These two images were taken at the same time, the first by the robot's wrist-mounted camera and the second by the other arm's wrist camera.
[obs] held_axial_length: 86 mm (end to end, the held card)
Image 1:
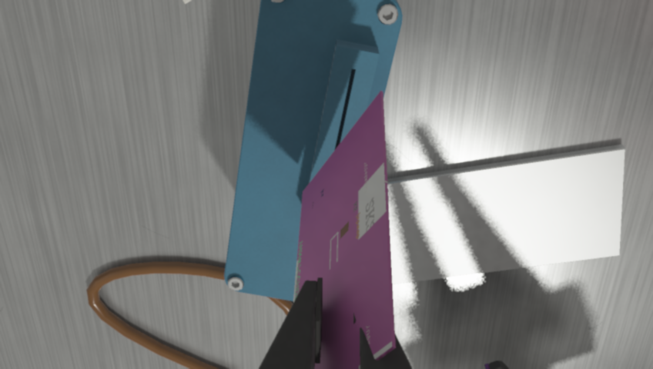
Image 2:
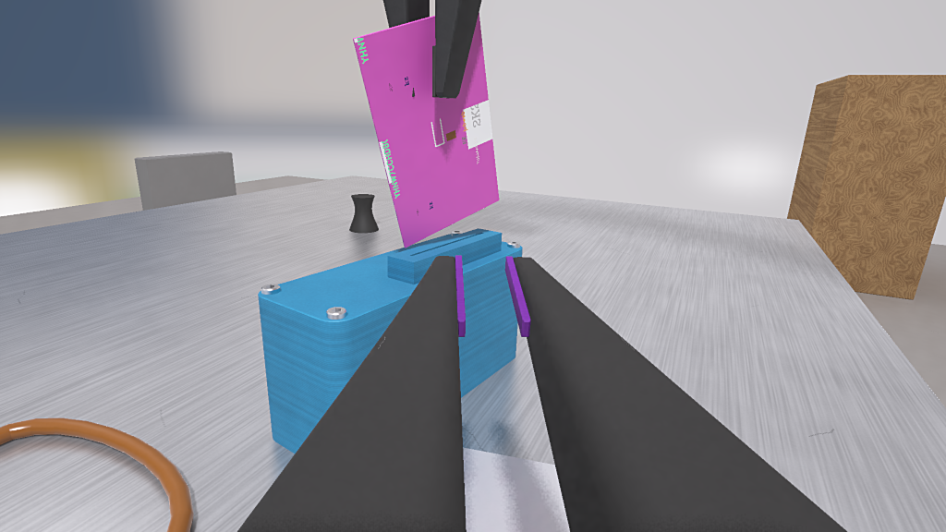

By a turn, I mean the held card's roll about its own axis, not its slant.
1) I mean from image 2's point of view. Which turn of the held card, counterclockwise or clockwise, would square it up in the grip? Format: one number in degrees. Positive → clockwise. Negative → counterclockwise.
-28

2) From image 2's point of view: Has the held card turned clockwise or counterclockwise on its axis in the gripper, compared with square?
clockwise

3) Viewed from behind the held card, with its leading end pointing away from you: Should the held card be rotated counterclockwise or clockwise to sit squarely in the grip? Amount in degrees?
counterclockwise, 28°

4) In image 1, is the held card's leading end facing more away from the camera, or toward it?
away
